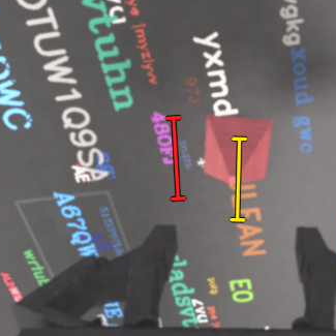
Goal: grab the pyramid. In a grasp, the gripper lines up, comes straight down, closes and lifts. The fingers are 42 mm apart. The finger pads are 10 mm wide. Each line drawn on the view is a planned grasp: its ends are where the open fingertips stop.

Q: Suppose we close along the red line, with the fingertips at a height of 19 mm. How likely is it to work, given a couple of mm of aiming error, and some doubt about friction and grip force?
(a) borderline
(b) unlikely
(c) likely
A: b
